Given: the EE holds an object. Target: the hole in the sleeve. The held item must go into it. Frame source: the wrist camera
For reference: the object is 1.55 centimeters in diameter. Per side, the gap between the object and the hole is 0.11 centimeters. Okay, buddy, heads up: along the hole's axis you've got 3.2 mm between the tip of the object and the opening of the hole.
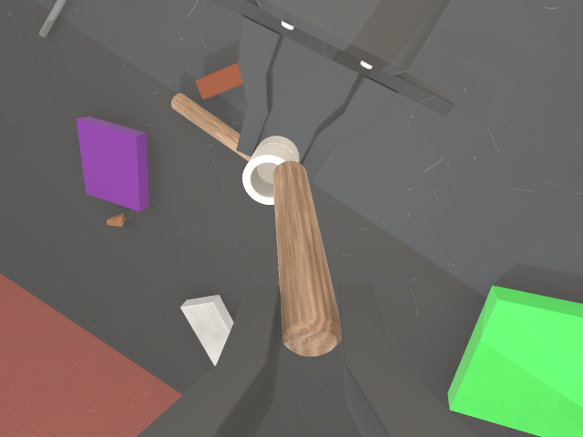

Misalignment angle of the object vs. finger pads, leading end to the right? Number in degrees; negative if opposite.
-8
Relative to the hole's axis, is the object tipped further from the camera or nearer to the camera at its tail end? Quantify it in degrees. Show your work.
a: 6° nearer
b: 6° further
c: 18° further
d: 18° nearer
Leading end at (289,174)
50 mm back along its center line: (299,247)
If it were straight, that would be at (277,227)
The difference has a component of 14.0 px further from the camera
At about 2.59 px/mm, that's 14.0 / 2.59 = 5.4 mm
Its tail end leans asin(5.4 / 50) = 6° that way, so its leading end points nearer to the camera
=> b
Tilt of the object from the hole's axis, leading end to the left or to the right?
Left
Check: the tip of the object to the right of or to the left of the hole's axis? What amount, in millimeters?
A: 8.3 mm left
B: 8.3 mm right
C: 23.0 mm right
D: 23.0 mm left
B
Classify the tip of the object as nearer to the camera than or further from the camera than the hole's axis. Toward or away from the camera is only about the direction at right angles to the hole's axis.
Nearer
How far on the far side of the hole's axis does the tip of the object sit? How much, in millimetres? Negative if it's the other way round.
-7.5
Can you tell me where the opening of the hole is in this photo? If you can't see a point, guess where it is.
(268,180)
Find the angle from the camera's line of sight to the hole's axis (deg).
23
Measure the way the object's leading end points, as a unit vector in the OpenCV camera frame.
[-0.08, -0.60, 0.80]
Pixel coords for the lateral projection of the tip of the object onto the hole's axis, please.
(267,183)
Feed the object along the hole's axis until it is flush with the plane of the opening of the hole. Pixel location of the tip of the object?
(290,171)
